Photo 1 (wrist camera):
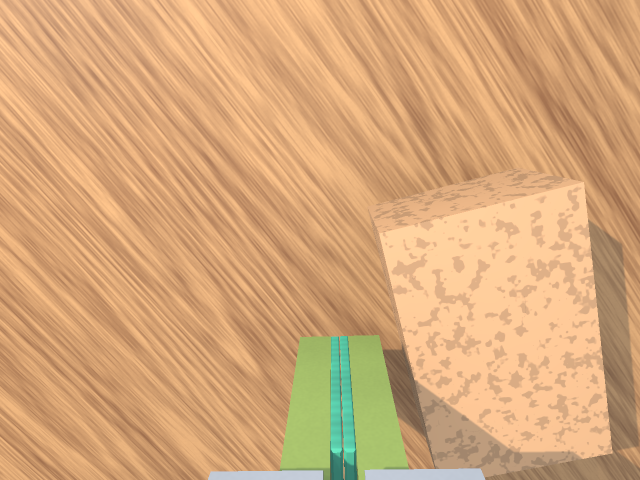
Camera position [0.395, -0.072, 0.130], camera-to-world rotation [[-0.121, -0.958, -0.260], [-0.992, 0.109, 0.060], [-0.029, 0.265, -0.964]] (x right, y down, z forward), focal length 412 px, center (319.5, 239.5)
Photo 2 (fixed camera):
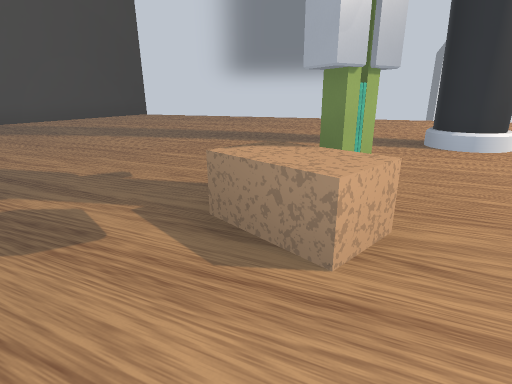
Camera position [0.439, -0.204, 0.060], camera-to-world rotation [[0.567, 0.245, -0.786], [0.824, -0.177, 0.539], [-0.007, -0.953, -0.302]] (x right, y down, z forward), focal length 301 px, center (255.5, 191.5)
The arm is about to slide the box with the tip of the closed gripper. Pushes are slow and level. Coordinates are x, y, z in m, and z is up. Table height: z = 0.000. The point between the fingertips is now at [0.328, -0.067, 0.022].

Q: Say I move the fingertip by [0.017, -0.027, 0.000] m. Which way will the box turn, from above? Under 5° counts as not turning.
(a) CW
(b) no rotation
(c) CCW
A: a
